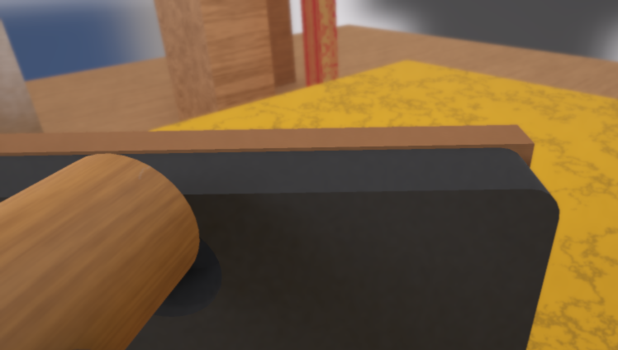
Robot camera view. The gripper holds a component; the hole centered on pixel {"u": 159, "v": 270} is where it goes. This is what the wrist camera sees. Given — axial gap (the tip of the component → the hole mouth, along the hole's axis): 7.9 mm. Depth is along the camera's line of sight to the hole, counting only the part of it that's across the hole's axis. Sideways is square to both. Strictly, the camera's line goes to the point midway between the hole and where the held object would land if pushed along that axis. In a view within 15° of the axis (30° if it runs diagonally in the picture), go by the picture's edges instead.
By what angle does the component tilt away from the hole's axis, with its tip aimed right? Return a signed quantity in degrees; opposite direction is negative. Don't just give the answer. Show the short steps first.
Tip at [134, 218]
20 mm back along its center line: [53, 286]
If it were straight, that would be at [76, 293]
The difference has a component of 22.9 px left
At about 7.72 px/mm, that's 22.9 / 7.72 = 3.0 mm
Its tail end leans asin(3.0 / 20) = 9° that way, so its tip points right
Answer: 9
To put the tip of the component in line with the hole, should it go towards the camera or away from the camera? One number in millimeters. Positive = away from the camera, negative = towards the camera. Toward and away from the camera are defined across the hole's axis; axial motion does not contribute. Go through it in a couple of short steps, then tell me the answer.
Tip at [134, 218], hole at [159, 270]
Gap along the axis ≈ 7.9 mm
Pushed straight in, it lands at [151, 196]
Its miss has a component of 61.1 px towards the camera
Scale that way ≈ 3.85 px/mm
Offset = 61.1 / 3.85 = 15.9 mm
Answer: 15.9
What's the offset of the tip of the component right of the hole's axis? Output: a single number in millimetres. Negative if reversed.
-9.3
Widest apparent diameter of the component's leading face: 130 px
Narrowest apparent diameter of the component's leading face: 93 px
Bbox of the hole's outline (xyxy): [95, 218, 221, 316]
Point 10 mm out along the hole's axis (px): [140, 302]
